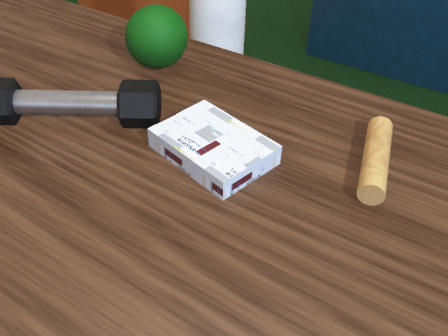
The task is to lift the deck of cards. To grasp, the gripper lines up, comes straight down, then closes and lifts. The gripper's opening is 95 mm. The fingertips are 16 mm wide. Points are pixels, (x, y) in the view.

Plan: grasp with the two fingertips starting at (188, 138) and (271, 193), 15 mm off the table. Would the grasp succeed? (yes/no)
no
